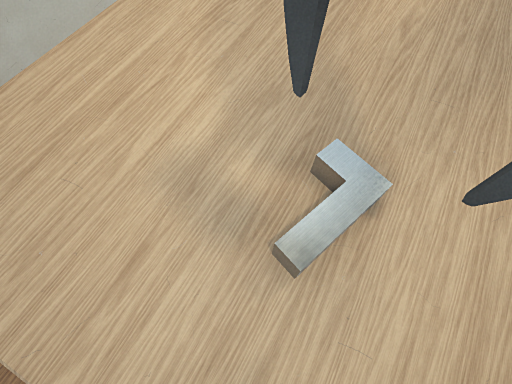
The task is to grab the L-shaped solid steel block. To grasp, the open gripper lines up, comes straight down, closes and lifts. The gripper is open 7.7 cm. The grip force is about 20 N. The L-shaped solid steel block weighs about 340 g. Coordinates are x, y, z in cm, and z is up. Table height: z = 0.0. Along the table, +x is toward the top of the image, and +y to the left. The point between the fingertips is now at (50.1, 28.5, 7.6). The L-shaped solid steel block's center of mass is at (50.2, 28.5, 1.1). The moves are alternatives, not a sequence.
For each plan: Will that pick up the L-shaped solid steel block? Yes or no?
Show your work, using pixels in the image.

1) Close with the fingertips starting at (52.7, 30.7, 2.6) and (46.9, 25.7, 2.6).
Open fingertips: (299, 156) and (403, 251)
Their height above the table: 2.6 cm
Way in: clear.
Between the pads: nothing. They close 0.5 cm short of it.
Answer: No

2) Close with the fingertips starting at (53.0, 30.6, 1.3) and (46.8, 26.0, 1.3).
Open fingertips: (298, 164) and (388, 259)
Their height above the table: 1.3 cm
Way in: clear.
The fingers overlap it by 0.8 cm from their tips.
Width at the pads: 1.9 cm
Once gripped, the pads press on it head-on.
Weight: about 340 g
Center of mass: (333, 205), 0.6 cm horizontally from the middle of where it's gripped
The pads can hold that.
Answer: Yes

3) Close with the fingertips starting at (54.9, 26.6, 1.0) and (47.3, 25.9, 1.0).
Open fingertips: (353, 144) and (385, 252)
Their height above the table: 1.0 cm
Way in: clear.
The fingers overlap it by 1.1 cm from their tips.
They meet a corner or a slope.
That's too steep for friction to hold.
Answer: No

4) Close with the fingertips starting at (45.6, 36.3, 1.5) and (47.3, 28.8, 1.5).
Open fingertips: (200, 279) and (337, 249)
Their height above the table: 1.5 cm
Way in: clear.
The fingers overlap it by 0.6 cm from their tips.
They only catch its edge, so the first finger pushes it aside.
Answer: No

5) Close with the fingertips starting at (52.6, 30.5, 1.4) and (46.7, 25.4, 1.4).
Open fingertips: (300, 169) and (398, 260)
Their height above the table: 1.4 cm
Way in: clear.
The fingers overlap it by 0.7 cm from their tips.
Width at the pads: 1.9 cm
Once gripped, the pads press on it head-on.
Weight: about 340 g
Center of mass: (333, 205), 0.6 cm horizontally from the middle of where it's gripped
The pads can hold that.
Answer: Yes

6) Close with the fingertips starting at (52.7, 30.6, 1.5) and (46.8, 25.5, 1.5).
Open fingertips: (299, 166) and (397, 257)
Their height above the table: 1.5 cm
Way in: clear.
The fingers overlap it by 0.6 cm from their tips.
Width at the pads: 1.9 cm
Once gripped, the pads press on it head-on.
Weight: about 340 g
Center of mass: (333, 205), 0.6 cm horizontally from the middle of where it's gripped
The pads can hold that.
Answer: Yes
